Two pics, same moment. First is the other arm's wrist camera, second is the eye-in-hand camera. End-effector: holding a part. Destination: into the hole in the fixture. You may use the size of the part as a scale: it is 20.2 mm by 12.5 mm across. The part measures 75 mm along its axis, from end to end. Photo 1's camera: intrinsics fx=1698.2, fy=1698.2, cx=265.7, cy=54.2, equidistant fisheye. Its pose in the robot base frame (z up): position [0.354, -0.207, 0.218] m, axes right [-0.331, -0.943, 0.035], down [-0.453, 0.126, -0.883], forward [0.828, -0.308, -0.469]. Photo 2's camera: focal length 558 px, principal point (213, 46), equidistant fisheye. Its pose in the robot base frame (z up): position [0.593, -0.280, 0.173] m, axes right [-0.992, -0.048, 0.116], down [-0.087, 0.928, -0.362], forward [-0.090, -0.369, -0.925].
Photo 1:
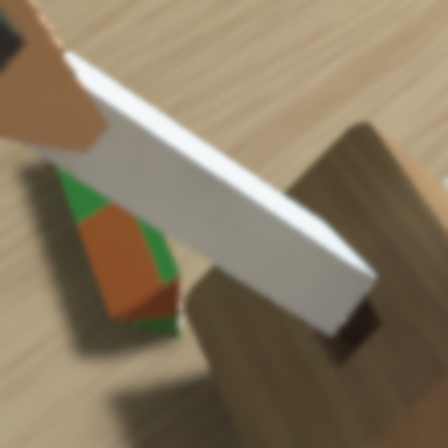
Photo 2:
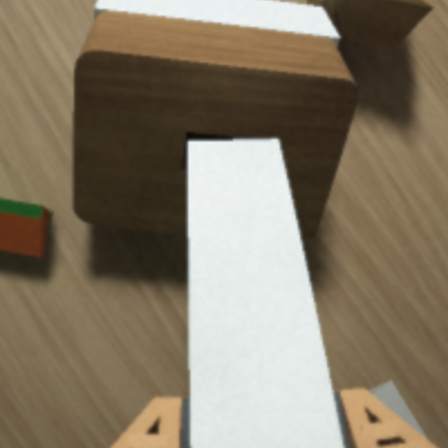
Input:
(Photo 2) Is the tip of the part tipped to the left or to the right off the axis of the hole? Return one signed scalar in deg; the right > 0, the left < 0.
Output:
-1

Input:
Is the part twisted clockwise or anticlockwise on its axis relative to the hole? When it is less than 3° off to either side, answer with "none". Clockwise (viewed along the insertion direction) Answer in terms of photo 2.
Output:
Anticlockwise

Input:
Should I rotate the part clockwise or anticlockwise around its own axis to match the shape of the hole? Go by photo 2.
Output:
Clockwise

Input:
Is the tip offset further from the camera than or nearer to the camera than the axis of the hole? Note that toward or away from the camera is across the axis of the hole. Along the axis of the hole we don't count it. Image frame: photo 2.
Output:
Nearer

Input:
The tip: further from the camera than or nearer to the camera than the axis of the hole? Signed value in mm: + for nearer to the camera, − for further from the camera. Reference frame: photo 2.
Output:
4.3

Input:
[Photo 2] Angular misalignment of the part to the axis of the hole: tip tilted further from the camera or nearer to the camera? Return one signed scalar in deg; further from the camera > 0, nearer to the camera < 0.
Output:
-2

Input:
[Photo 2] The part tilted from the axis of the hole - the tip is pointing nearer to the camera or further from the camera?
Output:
Nearer
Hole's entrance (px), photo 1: (337, 315)
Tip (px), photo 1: (329, 280)
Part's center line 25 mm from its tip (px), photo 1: (230, 216)
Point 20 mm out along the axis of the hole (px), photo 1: (263, 263)
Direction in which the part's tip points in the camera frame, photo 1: [0.68, 0.50, 0.54]
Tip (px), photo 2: (232, 161)
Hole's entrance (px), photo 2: (225, 157)
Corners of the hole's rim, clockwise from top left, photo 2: (186, 131), (270, 140), (261, 181), (180, 174)
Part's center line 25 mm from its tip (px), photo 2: (241, 239)
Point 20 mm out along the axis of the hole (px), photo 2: (228, 210)
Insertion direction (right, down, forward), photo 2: [-0.02, -0.41, 0.91]
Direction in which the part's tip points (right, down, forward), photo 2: [-0.04, -0.45, 0.89]
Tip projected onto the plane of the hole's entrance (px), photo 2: (231, 142)
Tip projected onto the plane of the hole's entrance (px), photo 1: (357, 300)
